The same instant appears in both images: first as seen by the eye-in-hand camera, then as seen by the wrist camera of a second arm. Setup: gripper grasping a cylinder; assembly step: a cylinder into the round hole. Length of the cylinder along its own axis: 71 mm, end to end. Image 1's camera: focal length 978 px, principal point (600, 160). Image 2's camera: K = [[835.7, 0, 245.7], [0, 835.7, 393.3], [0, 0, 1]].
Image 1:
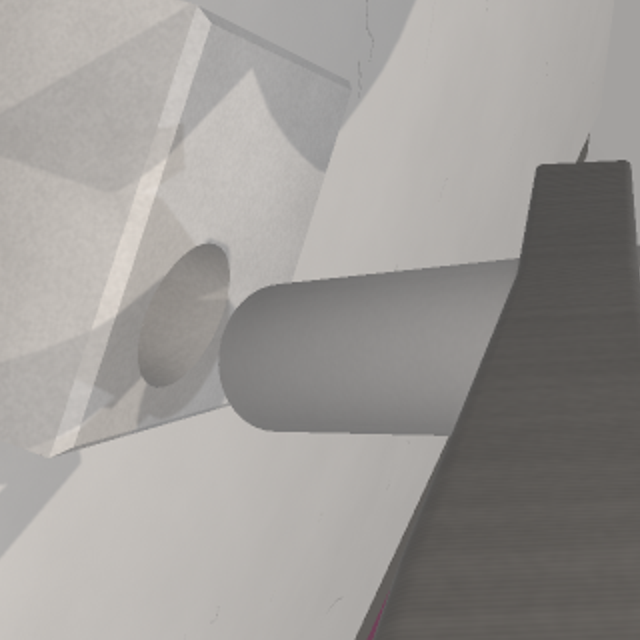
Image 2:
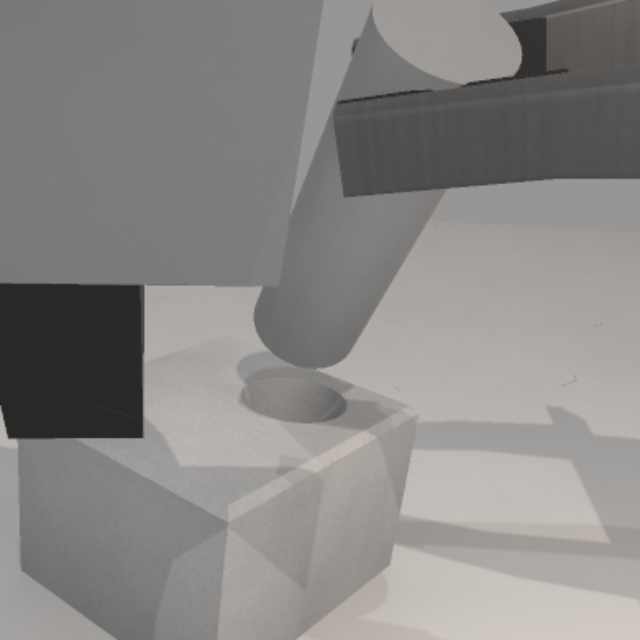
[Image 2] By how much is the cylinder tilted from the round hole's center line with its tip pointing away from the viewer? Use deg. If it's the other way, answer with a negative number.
33
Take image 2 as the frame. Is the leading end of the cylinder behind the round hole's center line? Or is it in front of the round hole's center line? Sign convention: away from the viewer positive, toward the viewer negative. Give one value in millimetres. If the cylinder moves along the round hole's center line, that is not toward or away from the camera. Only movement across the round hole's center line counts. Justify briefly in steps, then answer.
Image 2: tip at (305, 324), round hole at (293, 399)
Image 1: tip at (282, 356), round hole at (186, 314)
Let g be the gap along the axis, d the offset away from image 2's camera, and s the offset to the right in image 2
s ≈ 0.4 mm
In image 2 it looks 15.9 mm out along the axis: 0.91 g + 0.41 d = 15.9
In image 1 it looks 1.5 mm across the axis (down is positive): 0.7 d + 0.72 s = 1.5
Solving: g = 16.7 mm, d = 1.7 mm
Final answer: 1.7
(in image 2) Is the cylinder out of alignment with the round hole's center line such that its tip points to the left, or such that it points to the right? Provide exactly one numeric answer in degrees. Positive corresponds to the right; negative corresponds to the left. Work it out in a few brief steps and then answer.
Tip at (305, 324)
50 mm back along its center line: (393, 143)
If it were straight, that would be at (336, 69)
The difference has a component of 60.1 px to the right
At about 5.83 px/mm, that's 60.1 / 5.83 = 10.3 mm
Its rear end leans asin(10.3 / 50) = 12° that way, so its tip points to the left
Final answer: -12
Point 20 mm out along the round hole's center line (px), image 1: (303, 353)
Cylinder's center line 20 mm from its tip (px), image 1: (372, 352)
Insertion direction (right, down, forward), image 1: [-0.95, -0.27, 0.14]
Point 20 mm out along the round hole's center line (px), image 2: (304, 311)
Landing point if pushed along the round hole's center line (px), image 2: (296, 396)
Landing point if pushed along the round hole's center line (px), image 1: (185, 324)
